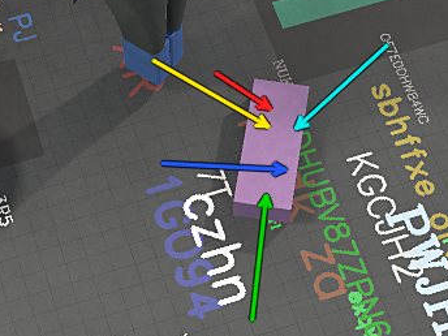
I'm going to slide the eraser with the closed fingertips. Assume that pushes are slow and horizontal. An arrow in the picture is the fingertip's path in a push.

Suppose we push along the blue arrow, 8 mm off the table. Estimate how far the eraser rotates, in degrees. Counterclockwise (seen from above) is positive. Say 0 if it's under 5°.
46
